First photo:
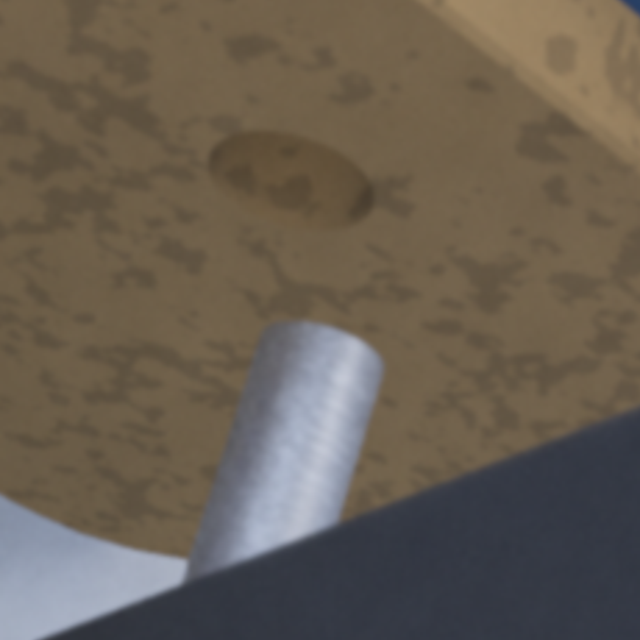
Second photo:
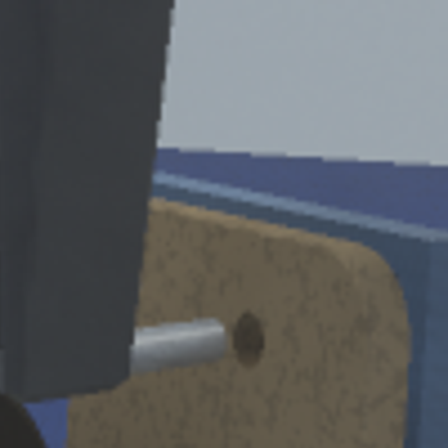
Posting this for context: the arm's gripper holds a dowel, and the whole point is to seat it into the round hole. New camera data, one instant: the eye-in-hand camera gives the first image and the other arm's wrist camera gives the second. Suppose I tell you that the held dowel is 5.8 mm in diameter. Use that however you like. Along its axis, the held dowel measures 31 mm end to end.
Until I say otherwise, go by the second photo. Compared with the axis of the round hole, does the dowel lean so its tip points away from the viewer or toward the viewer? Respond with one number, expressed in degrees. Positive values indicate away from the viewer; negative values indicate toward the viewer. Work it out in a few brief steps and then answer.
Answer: If it were straight, the dowel would be seen about 59° from end-on
It's seen about 60° from end-on
Its rear end leans 60 - 59 = 1° away from the viewer, so its tip points toward the viewer
Final answer: -1

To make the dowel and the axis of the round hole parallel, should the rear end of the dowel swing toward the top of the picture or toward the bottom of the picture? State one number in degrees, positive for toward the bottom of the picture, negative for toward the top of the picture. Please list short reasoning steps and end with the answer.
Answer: Tip at [214, 340]
10 mm back along its center line: [149, 349]
If it were straight, that would be at [149, 343]
The difference has a component of 6.2 px toward the bottom of the picture
At about 7.74 px/mm, that's 6.2 / 7.74 = 0.8 mm
Its rear end leans asin(0.8 / 10) = 5° that way, so its tip points toward the top of the picture
Final answer: -5

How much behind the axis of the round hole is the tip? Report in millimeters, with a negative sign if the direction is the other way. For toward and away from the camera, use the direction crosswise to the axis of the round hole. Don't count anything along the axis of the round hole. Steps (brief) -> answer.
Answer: The second photo: tip at [214, 340], round hole at [248, 341]
The first photo: tip at [322, 352], round hole at [291, 182]
Let g be the gap along the axis, d the offset away from the second photo's camera, and s the offset downward in the second photo
s ≈ -0.4 mm
In the second photo it looks 4.4 mm out along the axis: 0.85 g + 0.53 d = 4.4
In the first photo it looks 3.4 mm across the axis (right is positive): -0.93 d - 0.36 s = 3.4
Solving: g = 7.4 mm, d = -3.5 mm
Final answer: -3.5

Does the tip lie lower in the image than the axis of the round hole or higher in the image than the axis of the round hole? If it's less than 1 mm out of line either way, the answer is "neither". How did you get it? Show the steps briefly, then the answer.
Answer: Tip at [214, 340], round hole at [248, 341]
Gap along the axis ≈ 7.4 mm
Pushed straight in, it lands at [261, 337]
Its miss has a component of 2.7 px toward the top of the picture
Scale that way ≈ 7.44 px/mm
Offset = 2.7 / 7.44 = 0.4 mm
Final answer: neither
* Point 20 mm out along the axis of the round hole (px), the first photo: [182, 575]
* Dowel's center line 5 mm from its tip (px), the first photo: [291, 451]
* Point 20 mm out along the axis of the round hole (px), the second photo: [118, 348]
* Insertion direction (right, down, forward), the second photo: [0.79, 0.06, 0.62]
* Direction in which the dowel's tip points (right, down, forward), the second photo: [0.79, -0.03, 0.62]
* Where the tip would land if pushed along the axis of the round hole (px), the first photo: [359, 213]

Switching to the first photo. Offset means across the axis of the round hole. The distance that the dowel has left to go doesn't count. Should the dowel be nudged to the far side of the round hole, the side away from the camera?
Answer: No
